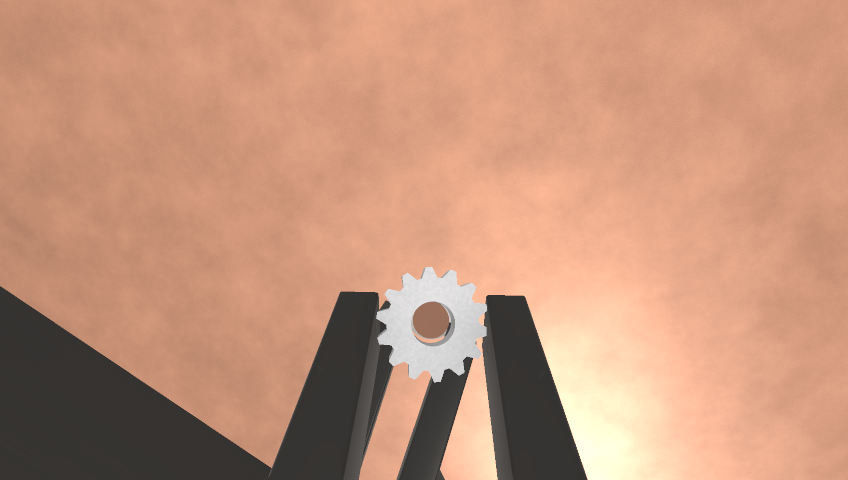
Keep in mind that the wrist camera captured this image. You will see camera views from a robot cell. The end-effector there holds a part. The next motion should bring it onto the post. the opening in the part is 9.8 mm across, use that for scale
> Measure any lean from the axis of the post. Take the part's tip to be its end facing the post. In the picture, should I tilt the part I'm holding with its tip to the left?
No
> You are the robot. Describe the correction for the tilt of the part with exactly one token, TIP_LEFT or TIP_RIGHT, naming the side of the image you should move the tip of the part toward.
TIP_RIGHT
